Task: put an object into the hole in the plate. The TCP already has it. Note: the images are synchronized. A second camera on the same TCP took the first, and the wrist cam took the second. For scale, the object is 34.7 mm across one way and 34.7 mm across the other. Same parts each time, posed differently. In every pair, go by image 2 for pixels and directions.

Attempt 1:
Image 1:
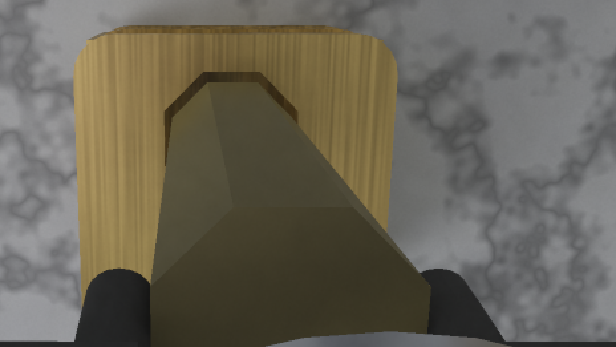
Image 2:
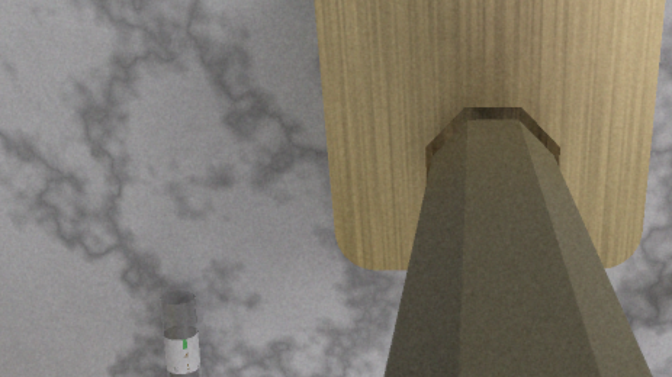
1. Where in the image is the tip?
(492, 180)

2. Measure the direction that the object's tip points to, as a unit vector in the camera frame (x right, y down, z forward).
[0.00, -0.41, 0.91]

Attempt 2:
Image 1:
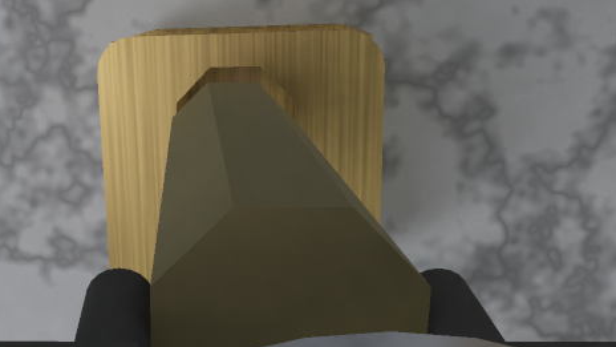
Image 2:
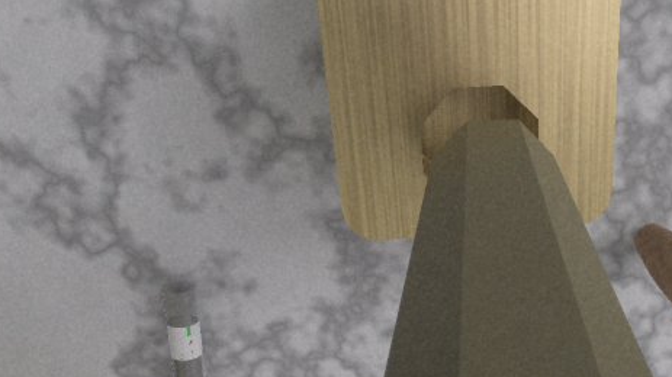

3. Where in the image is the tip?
(492, 180)

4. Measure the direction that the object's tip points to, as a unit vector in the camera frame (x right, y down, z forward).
[0.00, -0.41, 0.91]

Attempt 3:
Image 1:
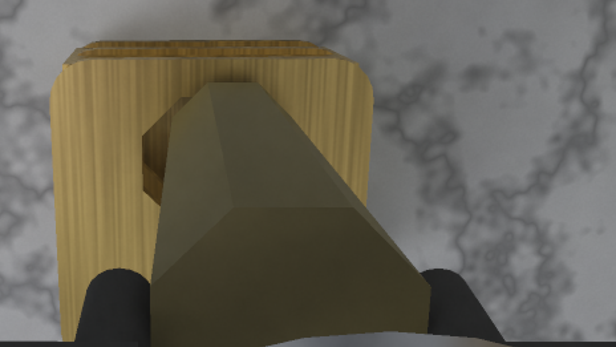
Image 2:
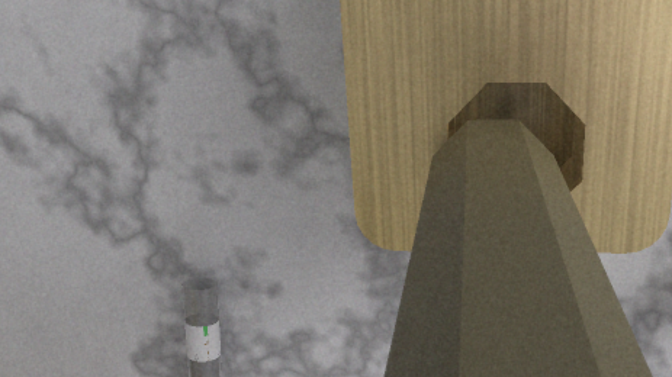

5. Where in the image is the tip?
(492, 180)

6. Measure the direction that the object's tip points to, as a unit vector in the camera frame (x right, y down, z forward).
[0.00, -0.41, 0.91]

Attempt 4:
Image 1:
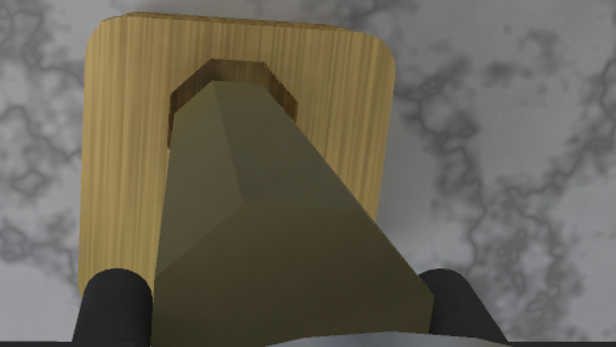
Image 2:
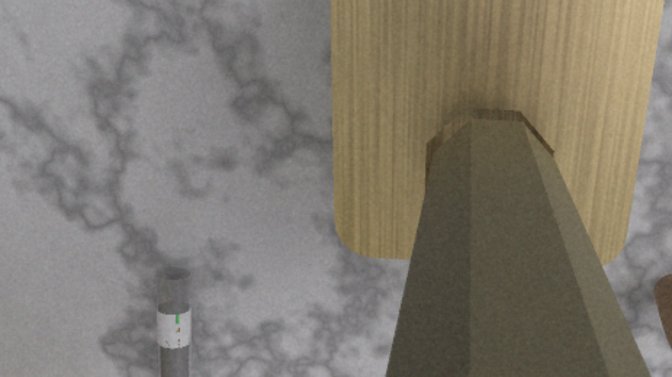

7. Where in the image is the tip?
(492, 180)

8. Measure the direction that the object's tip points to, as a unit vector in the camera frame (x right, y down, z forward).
[0.00, -0.41, 0.91]

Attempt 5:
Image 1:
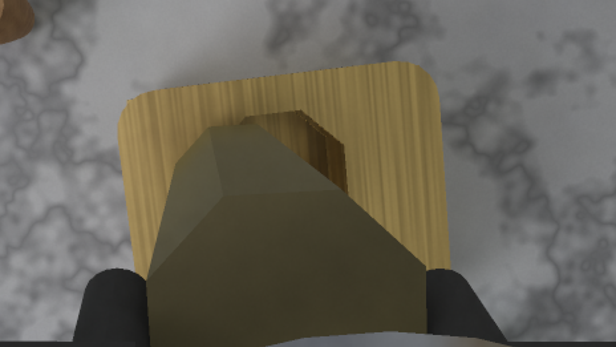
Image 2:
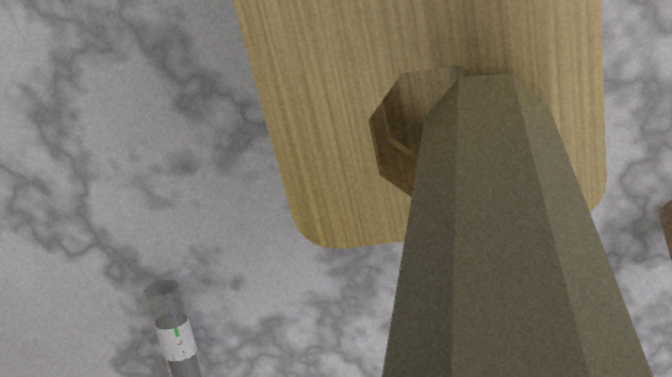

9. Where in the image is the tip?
(488, 137)

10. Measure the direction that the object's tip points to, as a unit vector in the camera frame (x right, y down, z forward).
[-0.01, -0.50, 0.87]
